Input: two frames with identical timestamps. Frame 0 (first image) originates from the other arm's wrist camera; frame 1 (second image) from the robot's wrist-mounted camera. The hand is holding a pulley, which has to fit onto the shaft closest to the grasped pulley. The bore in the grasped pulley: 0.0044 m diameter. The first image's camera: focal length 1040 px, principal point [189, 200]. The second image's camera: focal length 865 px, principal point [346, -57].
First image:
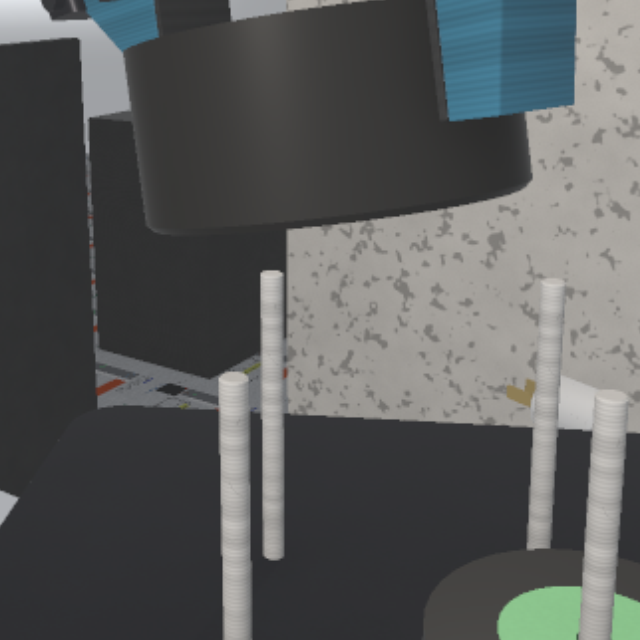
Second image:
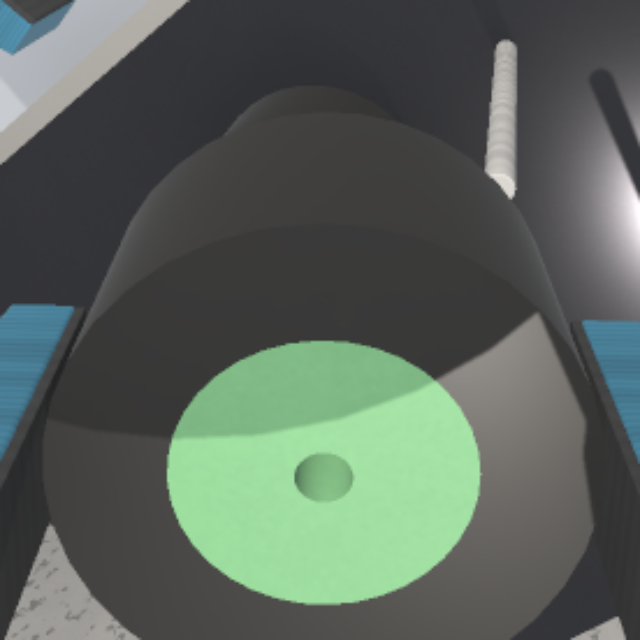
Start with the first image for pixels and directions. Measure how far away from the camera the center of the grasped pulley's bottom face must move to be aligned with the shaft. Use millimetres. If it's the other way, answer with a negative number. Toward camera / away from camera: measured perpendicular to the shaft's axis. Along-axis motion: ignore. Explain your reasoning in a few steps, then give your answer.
The first image: leading end at [335, 206], shaft at [233, 376]
The second image: leading end at [329, 310], shaft at [499, 189]
Let g be the gap along the axis, d the offset away from the first image's camera, and s the offset to the right in the first image
s ≈ 12.1 mm
In the first image it looks 18.5 mm out along the axis: 0.92 g + 0.38 d - 0.02 s = 18.5
In the second image it looks -15.7 mm across the axis (right is positive): 0.74 d - 0.67 s = -15.7
Solving: g = 24.6 mm, d = -10.3 mm
So: 10.3

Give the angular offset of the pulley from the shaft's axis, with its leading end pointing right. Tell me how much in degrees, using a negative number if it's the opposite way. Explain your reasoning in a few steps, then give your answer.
Leading end at [335, 206]
10 mm back along its center line: [323, 116]
If it were straight, that would be at [335, 117]
The difference has a component of 11.0 px left
At about 9.19 px/mm, that's 11.0 / 9.19 = 1.2 mm
Its back end leans asin(1.2 / 10) = 7° that way, so its leading end points right
So: 7

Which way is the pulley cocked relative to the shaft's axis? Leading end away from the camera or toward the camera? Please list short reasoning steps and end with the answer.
Leading end at [335, 206]
10 mm back along its center line: [323, 116]
If it were straight, that would be at [335, 117]
The difference has a component of 2.1 px away from the camera
At about 1.4 px/mm, that's 2.1 / 1.4 = 1.5 mm
Its back end leans asin(1.5 / 10) = 9° that way, so its leading end points toward the camera
So: toward
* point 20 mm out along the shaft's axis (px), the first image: [231, 223]
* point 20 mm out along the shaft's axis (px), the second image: [494, 285]
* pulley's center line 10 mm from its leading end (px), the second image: [326, 384]
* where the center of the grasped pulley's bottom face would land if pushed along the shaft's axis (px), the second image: [370, 191]
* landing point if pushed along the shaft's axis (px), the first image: [333, 411]
